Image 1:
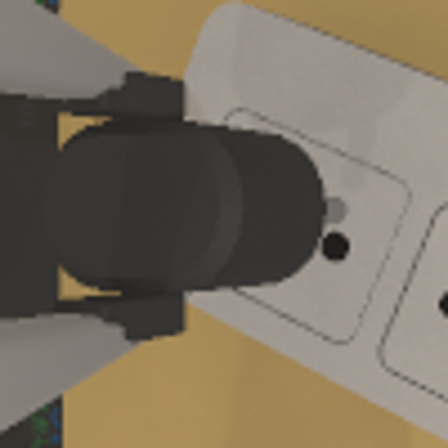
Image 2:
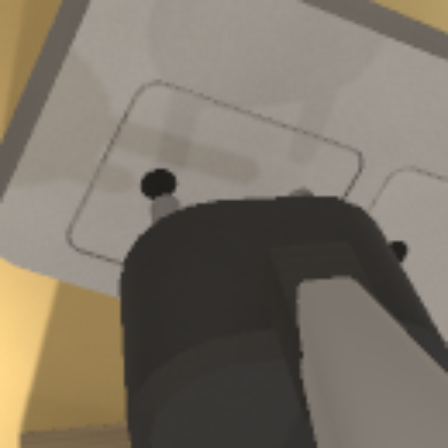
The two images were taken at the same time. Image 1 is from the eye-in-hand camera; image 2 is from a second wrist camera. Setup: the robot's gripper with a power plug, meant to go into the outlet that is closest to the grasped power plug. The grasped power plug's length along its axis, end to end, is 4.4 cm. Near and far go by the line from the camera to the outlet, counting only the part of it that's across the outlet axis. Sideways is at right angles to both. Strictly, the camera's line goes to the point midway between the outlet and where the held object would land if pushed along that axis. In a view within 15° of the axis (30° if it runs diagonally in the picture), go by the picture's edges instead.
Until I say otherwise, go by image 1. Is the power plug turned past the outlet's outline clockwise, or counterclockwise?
counterclockwise
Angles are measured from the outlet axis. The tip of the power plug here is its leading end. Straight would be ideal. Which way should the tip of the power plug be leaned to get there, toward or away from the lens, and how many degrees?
Away from the lens, 2°
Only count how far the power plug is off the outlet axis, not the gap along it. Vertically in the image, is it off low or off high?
High
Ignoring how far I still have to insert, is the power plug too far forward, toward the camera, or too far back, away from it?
It's too far forward.
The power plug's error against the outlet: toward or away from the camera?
Toward
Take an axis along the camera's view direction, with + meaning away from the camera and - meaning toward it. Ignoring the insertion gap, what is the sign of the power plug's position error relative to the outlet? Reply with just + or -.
-
